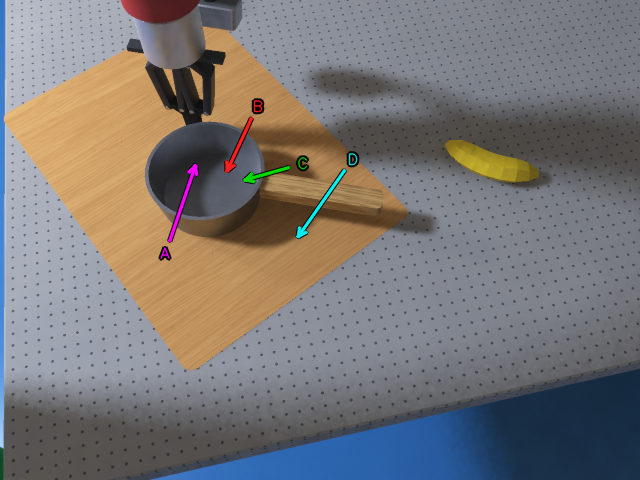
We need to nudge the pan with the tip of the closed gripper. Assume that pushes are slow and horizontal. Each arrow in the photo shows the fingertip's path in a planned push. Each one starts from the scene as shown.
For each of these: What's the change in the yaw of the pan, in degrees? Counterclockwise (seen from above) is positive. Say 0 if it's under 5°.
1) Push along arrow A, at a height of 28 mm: -33
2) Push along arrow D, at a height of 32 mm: -35
